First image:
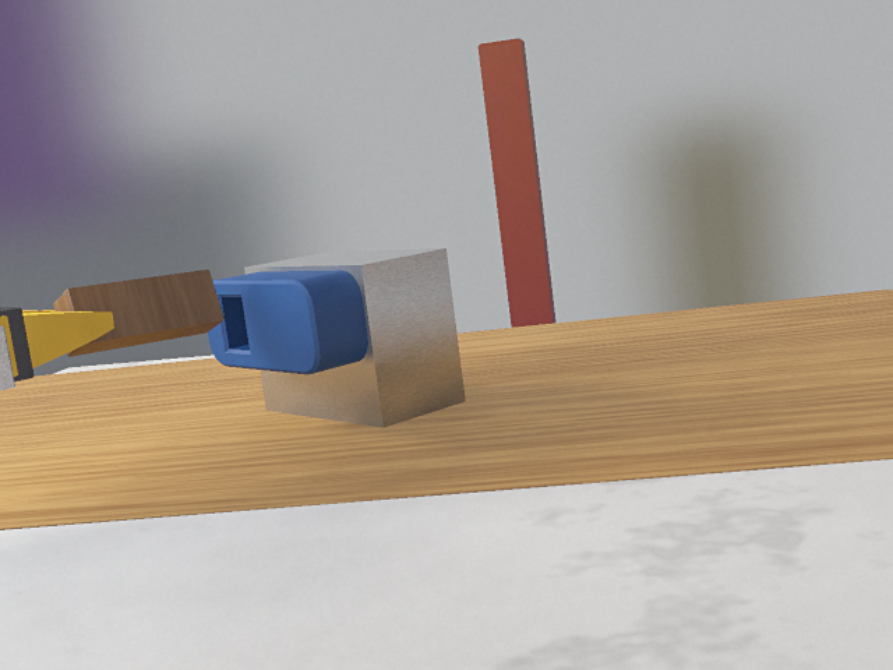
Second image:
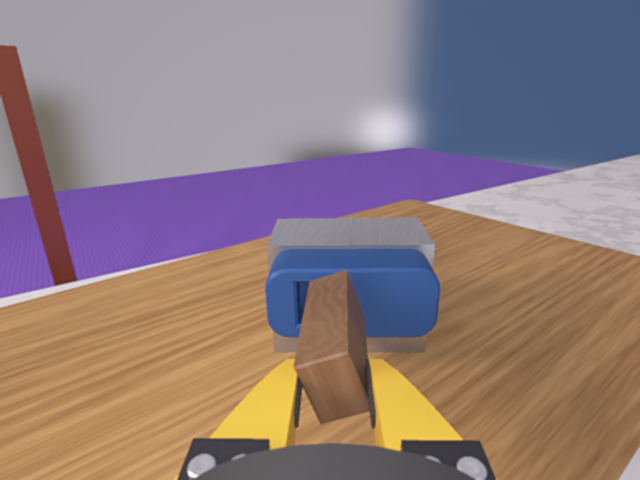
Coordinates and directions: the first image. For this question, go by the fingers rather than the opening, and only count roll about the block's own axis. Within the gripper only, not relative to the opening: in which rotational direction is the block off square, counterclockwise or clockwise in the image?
Counterclockwise

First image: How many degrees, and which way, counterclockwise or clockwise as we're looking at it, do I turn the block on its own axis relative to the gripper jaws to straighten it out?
20 degrees clockwise

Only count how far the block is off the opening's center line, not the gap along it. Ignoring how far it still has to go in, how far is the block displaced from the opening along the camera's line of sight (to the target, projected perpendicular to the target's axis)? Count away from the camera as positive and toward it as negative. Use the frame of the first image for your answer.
-11.9 mm

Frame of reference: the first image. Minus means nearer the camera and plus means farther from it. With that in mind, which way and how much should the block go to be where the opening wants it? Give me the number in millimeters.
+11.9 mm

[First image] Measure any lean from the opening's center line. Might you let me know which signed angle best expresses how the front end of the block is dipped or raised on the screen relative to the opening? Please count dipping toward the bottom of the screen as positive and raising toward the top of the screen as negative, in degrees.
+2°

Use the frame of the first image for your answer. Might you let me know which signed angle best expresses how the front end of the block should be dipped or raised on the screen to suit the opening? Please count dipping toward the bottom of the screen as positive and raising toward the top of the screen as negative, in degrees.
-2°

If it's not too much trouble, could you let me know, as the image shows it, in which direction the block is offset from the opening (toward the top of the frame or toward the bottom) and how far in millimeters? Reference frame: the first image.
Toward the top of the frame, 11.6 mm

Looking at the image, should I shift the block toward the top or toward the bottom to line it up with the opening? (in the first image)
Shift it toward the bottom of the image.

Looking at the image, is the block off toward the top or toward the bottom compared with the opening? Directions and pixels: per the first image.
It's off toward the top of the image.

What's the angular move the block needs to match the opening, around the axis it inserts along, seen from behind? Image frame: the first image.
20 degrees clockwise

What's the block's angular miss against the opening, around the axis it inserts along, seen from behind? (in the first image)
20 degrees counterclockwise
